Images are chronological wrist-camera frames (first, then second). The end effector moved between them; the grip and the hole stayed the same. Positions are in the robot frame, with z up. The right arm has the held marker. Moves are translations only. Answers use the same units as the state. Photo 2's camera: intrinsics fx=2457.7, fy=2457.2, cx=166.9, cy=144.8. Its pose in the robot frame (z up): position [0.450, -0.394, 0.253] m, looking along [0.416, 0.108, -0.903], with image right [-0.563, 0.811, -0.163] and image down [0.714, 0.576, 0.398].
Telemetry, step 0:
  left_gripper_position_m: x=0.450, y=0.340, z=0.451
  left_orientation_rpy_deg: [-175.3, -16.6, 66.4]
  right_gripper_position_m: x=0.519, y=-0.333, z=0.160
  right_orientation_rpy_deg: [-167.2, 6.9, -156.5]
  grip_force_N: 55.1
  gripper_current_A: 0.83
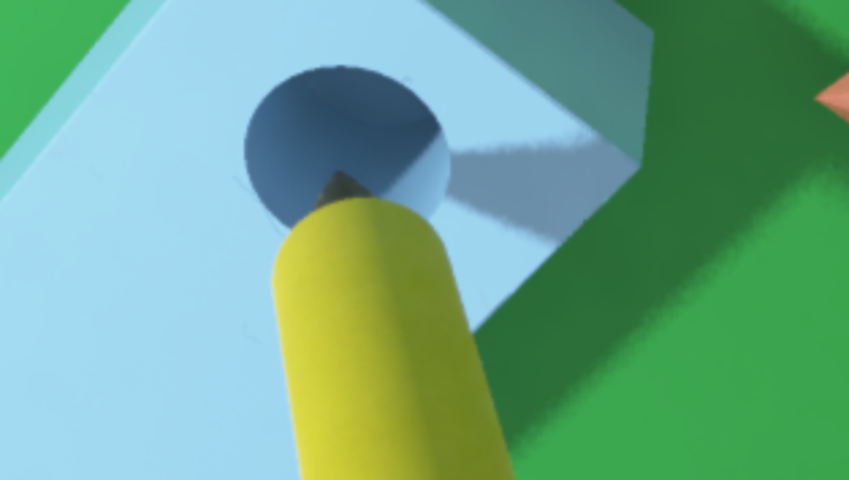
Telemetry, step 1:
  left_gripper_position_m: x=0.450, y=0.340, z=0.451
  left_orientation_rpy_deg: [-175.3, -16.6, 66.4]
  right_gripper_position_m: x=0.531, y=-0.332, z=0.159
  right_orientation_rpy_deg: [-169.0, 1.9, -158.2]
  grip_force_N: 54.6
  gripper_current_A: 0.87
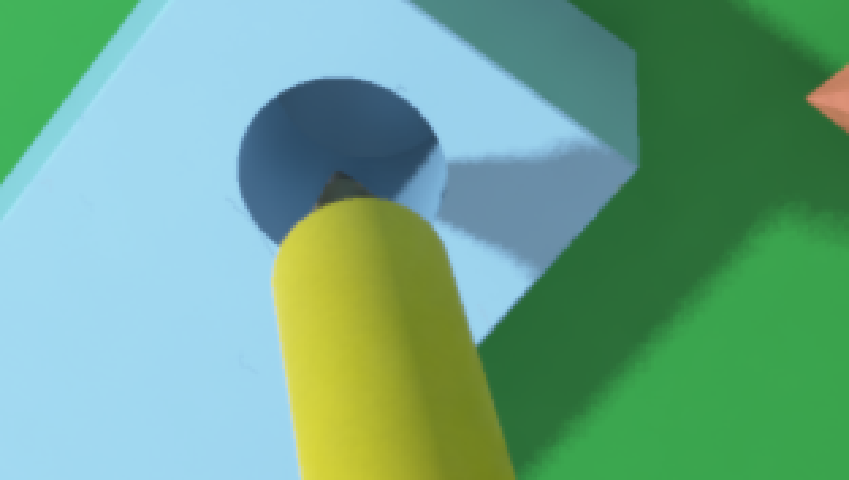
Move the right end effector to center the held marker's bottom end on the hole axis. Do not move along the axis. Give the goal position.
x=0.531, y=-0.332, z=0.159
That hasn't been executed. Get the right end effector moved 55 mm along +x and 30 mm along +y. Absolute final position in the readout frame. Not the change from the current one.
x=0.586, y=-0.302, z=0.159
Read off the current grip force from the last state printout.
54.6 N
